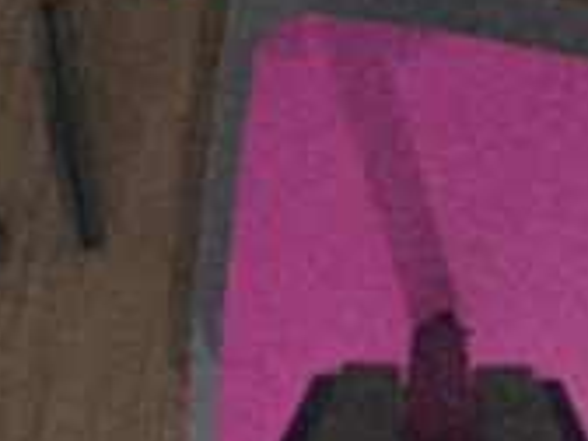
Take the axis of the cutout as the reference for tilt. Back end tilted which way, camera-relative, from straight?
Toward the camera.

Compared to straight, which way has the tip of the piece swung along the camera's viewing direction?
Away from the camera

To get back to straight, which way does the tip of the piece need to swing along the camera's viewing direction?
Toward the camera

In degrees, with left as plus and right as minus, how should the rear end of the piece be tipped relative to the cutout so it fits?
+3°

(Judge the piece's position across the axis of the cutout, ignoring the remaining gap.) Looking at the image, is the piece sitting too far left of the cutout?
Yes

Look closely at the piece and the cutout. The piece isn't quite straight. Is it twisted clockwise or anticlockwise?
anticlockwise

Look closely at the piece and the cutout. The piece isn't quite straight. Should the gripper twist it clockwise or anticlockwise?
clockwise

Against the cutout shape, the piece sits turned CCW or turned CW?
CCW
